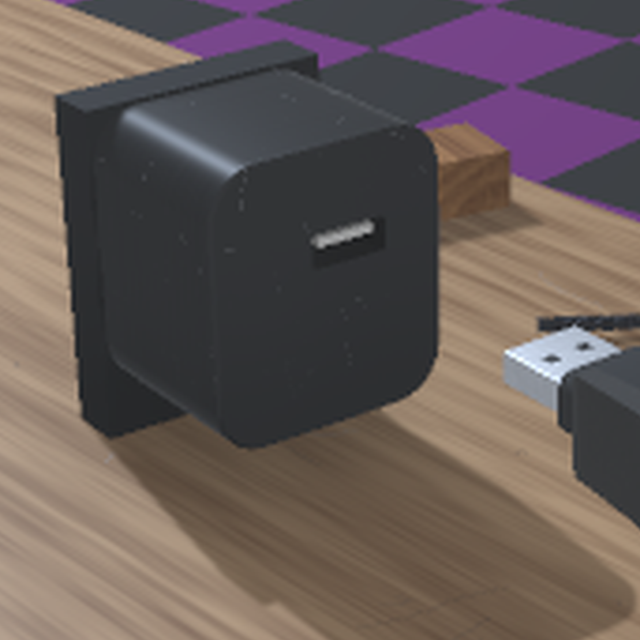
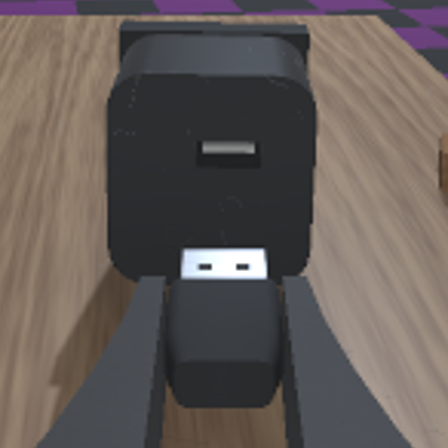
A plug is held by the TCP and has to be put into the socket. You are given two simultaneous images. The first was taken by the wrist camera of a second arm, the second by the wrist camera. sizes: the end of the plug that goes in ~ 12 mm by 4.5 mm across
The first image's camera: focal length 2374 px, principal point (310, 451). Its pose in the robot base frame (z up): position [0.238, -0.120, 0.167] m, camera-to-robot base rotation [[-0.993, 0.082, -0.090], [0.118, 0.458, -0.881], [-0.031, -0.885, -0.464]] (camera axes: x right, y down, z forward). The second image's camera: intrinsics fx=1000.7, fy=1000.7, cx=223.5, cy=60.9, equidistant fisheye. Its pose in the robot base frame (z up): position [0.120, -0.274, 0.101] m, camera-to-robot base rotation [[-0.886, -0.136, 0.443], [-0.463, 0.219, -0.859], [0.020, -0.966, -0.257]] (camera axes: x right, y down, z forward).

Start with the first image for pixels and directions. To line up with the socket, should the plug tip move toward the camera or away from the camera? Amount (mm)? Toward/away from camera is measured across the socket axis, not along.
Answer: 0 mm
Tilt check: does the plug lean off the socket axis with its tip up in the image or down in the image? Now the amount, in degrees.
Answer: 0°
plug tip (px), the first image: (539, 353)
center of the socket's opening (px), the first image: (349, 242)
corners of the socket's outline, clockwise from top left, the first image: (311, 236), (385, 214), (385, 249), (312, 271)
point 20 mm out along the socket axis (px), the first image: (434, 287)
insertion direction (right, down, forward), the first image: [-0.56, -0.37, 0.74]
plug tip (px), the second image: (223, 263)
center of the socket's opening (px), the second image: (228, 154)
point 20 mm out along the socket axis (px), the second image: (229, 196)
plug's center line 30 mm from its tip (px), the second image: (224, 374)
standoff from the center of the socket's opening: 43 mm
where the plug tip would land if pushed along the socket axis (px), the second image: (223, 159)
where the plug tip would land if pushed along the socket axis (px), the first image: (344, 249)
